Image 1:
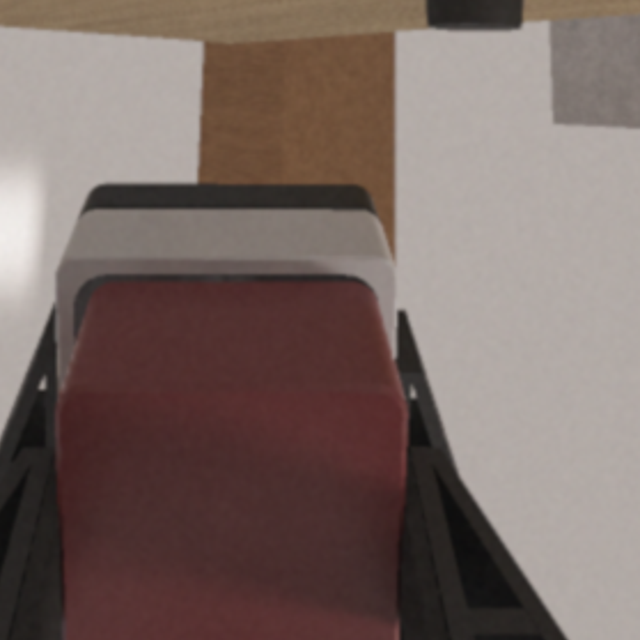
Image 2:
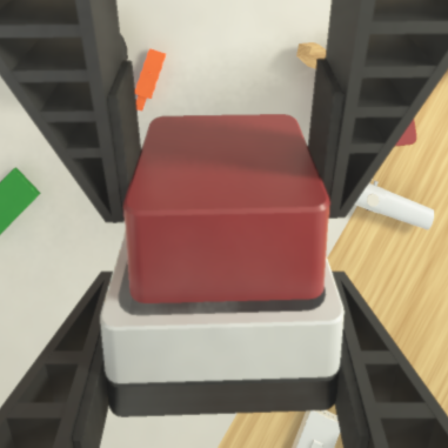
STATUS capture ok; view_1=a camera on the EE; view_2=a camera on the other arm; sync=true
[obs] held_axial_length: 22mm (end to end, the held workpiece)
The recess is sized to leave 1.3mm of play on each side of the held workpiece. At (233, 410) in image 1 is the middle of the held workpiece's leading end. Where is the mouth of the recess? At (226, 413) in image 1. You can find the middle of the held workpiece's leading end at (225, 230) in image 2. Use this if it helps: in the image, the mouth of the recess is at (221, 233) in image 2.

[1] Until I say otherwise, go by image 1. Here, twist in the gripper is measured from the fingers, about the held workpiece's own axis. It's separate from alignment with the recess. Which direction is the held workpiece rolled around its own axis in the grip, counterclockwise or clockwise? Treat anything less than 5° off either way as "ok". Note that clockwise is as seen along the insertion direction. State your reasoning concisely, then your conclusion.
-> Across its leading end, its midline runs from (96, 409) to (370, 410)
Square in the fingers, that would run from (96, 409) to (370, 410)
So it's rolled about 0°
So: ok

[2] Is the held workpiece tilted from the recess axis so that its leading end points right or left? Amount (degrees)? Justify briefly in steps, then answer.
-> Leading end at (233, 410)
20 mm back along its center line: (231, 529)
If it were straight, that would be at (231, 529)
The difference has a component of 0.1 px left
At about 8.23 px/mm, that's 0.1 / 8.23 = 0.0 mm
Its back end leans asin(0.0 / 20) = 0° that way
So: 0°

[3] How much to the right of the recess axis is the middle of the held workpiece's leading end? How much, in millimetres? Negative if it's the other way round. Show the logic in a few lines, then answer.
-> Leading end at (233, 410), recess at (226, 413)
Gap along the axis ≈ 0.2 mm
Pushed straight in, it lands at (233, 409)
Its miss has a component of 7.2 px right
Scale that way ≈ 6.85 px/mm
Offset = 7.2 / 6.85 = 1.1 mm
So: 1.1
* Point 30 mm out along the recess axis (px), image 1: (220, 613)
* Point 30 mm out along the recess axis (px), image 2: (220, 124)
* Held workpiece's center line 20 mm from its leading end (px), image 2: (225, 160)
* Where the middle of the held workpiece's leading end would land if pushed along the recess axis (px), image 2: (225, 231)

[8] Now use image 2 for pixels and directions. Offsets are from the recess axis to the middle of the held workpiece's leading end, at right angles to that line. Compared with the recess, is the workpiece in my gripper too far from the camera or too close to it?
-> It's too far from the camera.

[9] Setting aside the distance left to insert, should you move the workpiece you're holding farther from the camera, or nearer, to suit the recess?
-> Nearer
